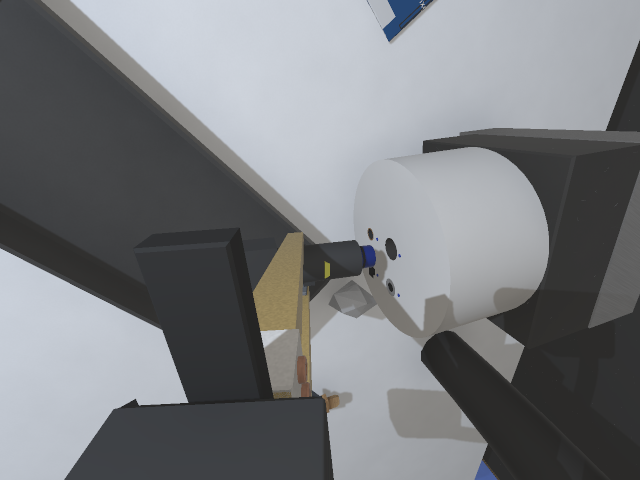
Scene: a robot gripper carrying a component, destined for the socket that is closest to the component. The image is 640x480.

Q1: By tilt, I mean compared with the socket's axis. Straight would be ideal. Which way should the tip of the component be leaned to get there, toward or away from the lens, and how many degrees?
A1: Away from the lens, 2°
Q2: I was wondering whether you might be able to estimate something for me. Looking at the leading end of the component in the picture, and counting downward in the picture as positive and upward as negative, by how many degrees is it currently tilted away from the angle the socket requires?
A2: +6°
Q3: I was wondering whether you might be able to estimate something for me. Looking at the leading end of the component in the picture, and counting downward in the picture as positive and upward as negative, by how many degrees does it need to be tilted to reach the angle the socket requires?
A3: -6°
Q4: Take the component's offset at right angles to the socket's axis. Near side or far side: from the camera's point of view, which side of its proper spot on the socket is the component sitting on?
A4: Far side
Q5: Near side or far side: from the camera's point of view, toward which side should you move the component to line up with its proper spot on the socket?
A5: Near side
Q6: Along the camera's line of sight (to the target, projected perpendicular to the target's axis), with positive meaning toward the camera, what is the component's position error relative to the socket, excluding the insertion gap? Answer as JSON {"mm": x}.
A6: {"mm": -3}
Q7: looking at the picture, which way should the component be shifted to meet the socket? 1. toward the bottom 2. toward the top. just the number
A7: 2
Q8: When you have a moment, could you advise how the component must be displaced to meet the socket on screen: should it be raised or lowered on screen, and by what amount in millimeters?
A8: Raised, 1 mm
